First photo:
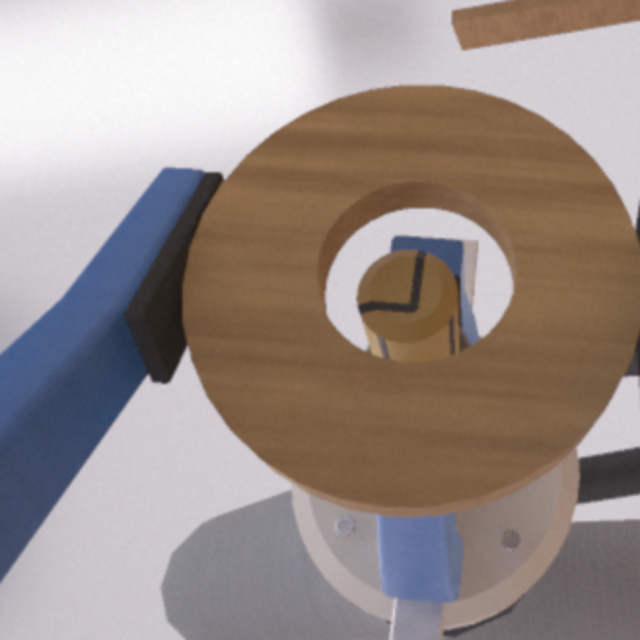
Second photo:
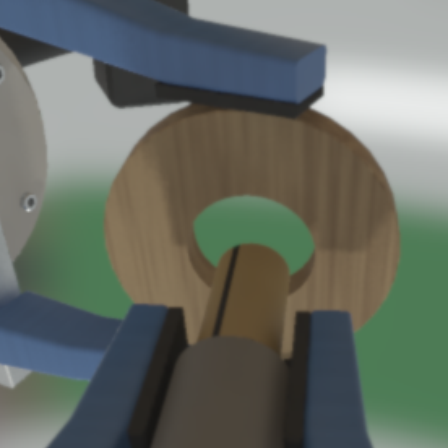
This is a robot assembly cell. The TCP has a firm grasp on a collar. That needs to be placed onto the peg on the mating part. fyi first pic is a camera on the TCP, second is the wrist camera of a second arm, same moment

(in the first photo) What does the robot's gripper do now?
It's lined up and straight, so guide it straight on.
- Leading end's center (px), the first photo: (419,289)
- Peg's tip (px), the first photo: (406,288)
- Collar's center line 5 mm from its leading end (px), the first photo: (418,273)
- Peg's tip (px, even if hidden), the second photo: (254,267)
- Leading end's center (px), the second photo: (251,252)
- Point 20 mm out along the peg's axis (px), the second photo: (264,213)
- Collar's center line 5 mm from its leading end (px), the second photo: (254,238)
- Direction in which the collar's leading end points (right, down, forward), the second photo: [-0.06, 0.62, -0.79]
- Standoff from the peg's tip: 2 mm
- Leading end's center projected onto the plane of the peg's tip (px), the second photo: (249,258)
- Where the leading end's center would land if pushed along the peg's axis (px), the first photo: (420,295)
